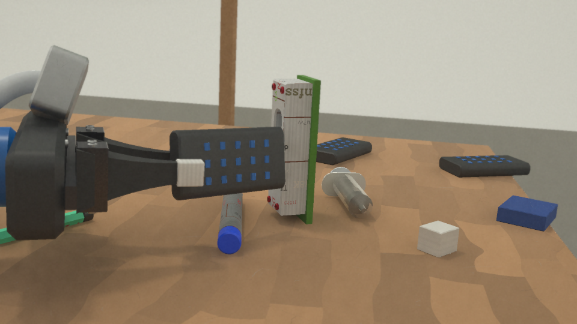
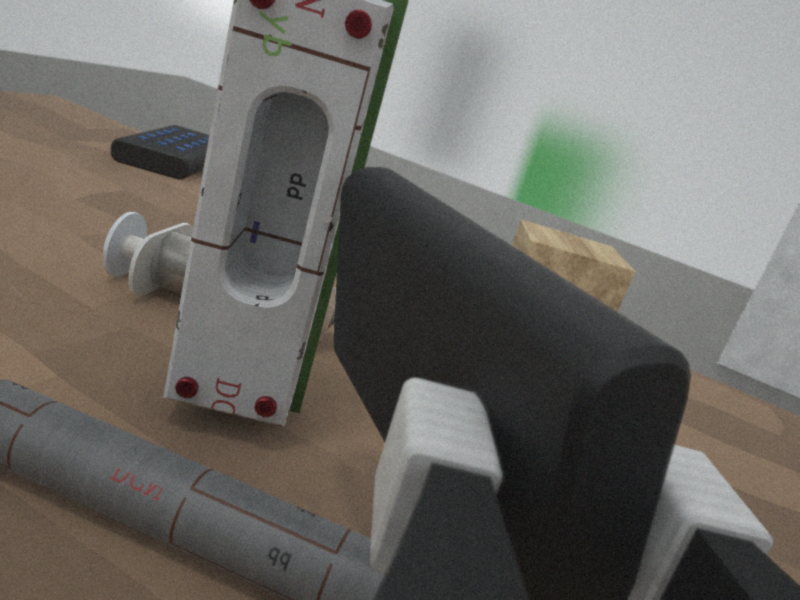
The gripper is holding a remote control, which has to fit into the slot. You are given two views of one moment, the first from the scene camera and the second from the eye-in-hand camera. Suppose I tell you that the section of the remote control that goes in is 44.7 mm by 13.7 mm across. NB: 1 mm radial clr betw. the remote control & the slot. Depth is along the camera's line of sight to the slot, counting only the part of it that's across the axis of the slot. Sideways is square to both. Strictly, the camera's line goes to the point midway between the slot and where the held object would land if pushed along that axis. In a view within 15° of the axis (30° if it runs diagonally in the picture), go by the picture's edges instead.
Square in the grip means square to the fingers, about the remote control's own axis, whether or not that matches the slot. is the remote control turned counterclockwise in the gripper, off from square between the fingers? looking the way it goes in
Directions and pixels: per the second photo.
yes

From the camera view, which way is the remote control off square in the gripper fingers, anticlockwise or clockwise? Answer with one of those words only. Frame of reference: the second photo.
anticlockwise

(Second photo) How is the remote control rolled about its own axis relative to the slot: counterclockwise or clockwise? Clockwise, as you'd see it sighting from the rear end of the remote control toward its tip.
counterclockwise

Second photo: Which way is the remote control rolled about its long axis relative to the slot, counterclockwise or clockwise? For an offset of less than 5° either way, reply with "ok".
counterclockwise

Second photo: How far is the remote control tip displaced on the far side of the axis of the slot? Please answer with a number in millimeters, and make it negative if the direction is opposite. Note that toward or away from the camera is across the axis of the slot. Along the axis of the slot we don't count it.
+4.1

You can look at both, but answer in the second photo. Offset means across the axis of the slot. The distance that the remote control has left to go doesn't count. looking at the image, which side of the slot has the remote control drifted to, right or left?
right

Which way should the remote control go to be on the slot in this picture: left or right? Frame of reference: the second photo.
left

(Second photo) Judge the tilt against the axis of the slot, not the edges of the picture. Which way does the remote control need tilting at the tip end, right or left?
Right
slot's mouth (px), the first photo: (276, 140)
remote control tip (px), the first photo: (279, 157)
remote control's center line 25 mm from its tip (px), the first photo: (251, 159)
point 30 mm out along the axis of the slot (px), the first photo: (238, 141)
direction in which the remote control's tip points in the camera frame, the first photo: [0.77, -0.07, 0.63]
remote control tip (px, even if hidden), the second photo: (366, 269)
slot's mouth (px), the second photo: (273, 203)
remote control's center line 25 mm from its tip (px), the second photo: (405, 314)
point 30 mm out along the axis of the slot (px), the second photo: (243, 241)
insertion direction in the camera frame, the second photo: [-0.01, -0.36, 0.93]
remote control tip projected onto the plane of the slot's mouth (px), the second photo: (367, 261)
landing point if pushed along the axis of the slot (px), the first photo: (286, 157)
